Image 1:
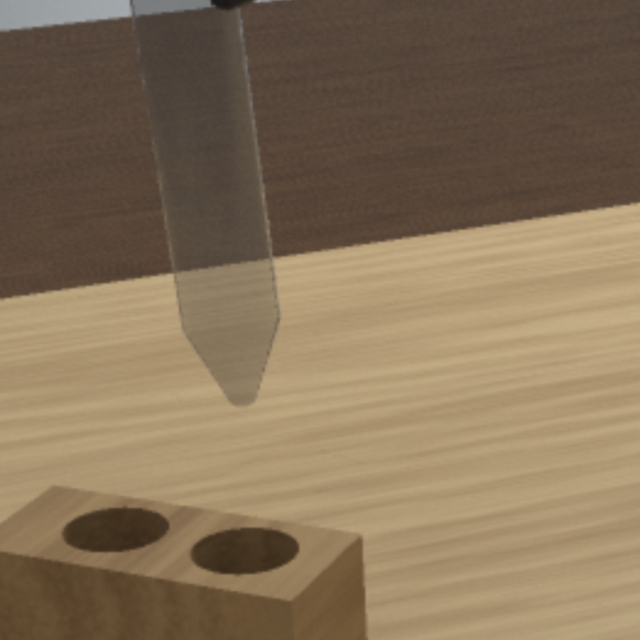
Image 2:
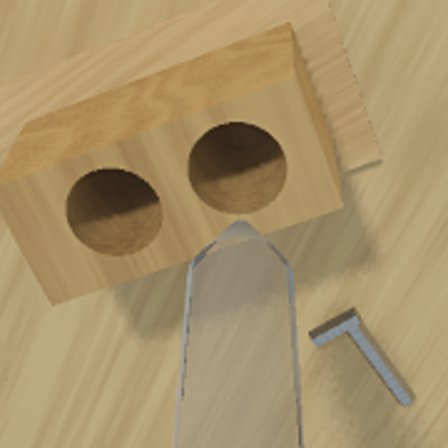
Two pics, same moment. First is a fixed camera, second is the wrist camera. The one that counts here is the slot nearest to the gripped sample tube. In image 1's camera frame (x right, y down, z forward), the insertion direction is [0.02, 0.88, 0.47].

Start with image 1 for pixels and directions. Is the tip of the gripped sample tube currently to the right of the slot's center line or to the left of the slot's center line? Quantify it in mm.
2 mm right

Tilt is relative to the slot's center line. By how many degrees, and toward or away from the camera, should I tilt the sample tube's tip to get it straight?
4 degrees, toward the camera.

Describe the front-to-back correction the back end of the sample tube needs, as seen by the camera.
Leaning away from the camera

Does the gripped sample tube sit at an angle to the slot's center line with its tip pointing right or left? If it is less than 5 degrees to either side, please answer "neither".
neither

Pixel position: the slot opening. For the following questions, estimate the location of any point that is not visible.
[244, 550]

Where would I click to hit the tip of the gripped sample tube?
[243, 401]

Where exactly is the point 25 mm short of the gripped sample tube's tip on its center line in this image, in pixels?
[228, 302]

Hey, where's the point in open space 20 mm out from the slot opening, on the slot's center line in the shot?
[238, 473]

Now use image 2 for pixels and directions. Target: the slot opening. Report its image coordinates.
[237, 169]

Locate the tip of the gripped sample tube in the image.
[241, 230]

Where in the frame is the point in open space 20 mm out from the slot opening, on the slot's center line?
[235, 202]

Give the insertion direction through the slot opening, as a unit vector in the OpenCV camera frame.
[0.01, -0.51, 0.86]

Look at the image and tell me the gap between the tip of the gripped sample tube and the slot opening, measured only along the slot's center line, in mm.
38

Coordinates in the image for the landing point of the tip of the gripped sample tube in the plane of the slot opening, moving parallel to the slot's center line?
[243, 164]

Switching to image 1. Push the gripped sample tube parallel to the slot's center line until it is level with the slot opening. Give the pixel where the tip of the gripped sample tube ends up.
[254, 550]

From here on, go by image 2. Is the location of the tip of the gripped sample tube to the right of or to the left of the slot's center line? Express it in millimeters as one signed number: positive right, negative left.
2
